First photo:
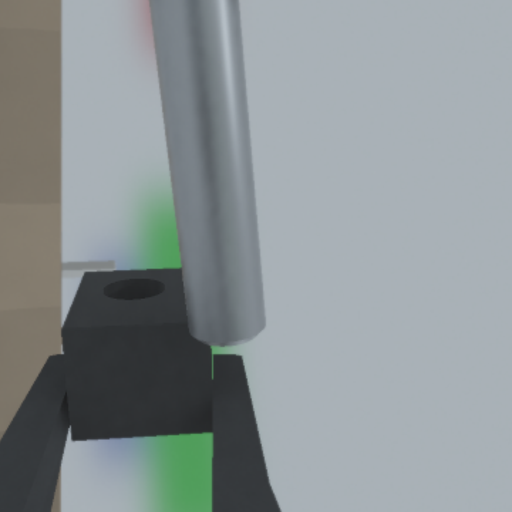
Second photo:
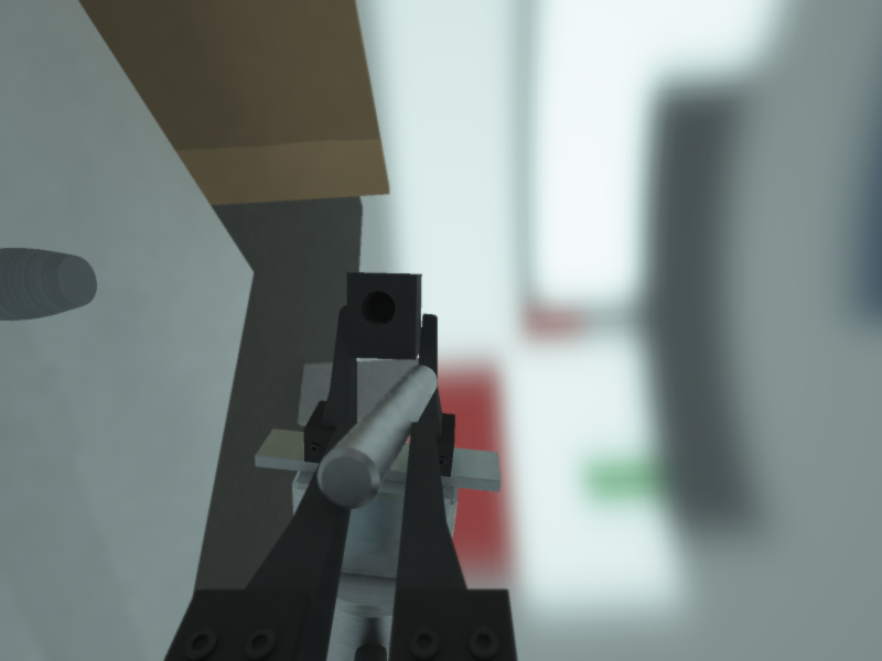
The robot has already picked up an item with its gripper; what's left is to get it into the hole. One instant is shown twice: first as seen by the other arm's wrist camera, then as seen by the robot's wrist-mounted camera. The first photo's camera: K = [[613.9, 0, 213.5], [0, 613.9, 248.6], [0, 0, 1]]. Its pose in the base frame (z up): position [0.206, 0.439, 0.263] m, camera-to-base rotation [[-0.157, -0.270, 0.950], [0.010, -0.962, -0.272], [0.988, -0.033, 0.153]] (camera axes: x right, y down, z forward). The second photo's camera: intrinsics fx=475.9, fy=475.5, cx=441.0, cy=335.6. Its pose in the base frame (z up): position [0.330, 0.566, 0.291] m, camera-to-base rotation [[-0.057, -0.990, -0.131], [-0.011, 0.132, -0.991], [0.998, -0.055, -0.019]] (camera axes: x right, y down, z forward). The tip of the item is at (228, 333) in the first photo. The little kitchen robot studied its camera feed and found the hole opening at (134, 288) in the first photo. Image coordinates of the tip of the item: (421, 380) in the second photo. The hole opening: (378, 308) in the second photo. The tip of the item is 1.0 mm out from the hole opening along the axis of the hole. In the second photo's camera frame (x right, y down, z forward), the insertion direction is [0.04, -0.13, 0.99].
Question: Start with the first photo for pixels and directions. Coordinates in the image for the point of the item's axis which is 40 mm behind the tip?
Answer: (200, 65)
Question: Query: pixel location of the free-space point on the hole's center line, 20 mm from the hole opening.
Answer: (128, 186)
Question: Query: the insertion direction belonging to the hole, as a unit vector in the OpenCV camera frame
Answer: [0.02, 0.96, 0.28]
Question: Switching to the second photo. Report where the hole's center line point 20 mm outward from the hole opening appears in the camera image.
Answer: (366, 313)
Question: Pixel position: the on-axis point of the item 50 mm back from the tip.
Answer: (388, 424)
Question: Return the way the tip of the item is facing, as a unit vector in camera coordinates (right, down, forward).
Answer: [0.12, -0.13, 0.98]
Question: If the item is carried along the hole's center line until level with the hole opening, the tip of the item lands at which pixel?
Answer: (421, 380)
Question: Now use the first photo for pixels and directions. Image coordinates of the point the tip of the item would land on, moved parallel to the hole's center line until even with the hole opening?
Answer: (228, 338)
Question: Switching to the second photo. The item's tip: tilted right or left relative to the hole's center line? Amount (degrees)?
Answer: Right, 5°
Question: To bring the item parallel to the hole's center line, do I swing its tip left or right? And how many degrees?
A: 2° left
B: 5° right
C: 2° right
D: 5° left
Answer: D
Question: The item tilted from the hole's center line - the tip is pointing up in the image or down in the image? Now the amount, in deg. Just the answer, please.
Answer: 0°
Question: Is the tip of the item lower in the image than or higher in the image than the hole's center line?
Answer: Lower
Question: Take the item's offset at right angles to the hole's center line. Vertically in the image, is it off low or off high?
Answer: Low
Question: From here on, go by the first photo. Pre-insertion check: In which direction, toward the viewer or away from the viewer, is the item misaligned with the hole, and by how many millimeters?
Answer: Toward the viewer, 25.4 mm
